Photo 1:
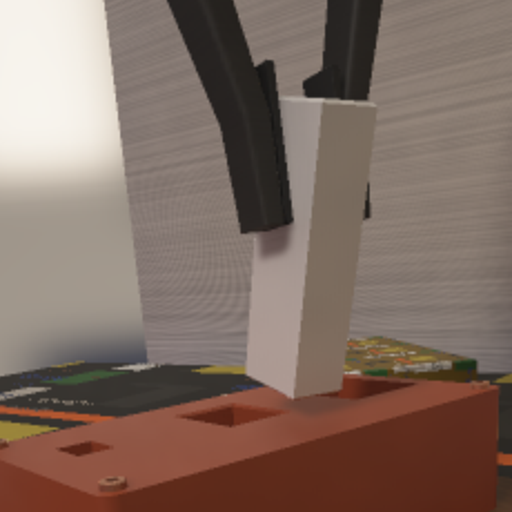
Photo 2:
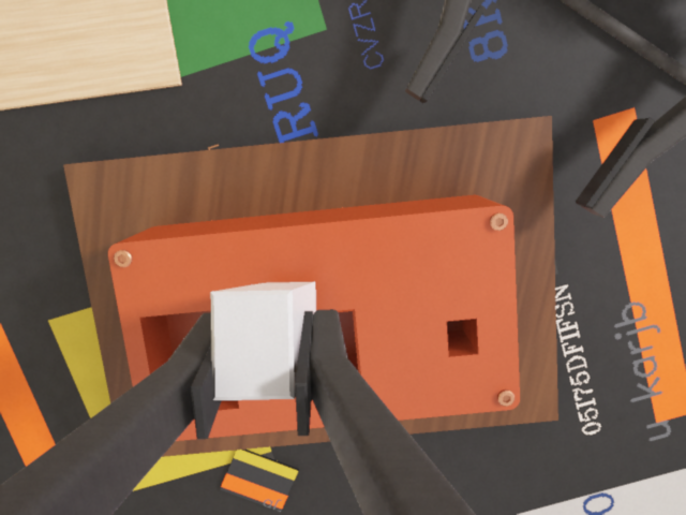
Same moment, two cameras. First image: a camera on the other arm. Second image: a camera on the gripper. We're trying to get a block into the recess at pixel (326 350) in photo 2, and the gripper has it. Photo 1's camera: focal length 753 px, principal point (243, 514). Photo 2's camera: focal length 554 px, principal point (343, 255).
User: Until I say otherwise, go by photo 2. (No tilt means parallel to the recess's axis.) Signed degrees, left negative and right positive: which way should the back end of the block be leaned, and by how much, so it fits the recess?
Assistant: +3°
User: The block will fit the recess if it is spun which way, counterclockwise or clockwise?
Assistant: counterclockwise
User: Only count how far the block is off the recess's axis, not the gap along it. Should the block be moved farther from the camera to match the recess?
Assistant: Yes
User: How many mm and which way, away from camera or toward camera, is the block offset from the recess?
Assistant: 14.1 mm toward the camera.
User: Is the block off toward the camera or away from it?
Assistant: toward
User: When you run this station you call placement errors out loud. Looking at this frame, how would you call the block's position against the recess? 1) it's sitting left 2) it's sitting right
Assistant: 1
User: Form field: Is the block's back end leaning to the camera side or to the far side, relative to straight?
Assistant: The back end leans 13° to the camera side.
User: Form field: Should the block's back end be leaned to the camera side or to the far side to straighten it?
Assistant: The back end should be leaned 13° to the far side.
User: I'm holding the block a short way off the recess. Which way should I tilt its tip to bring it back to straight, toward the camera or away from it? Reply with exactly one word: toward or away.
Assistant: toward
